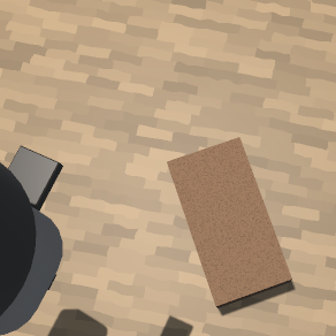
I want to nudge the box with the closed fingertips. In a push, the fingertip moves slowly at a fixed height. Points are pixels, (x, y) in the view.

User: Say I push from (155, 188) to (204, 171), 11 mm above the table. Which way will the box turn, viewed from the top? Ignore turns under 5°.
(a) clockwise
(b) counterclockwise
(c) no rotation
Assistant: a
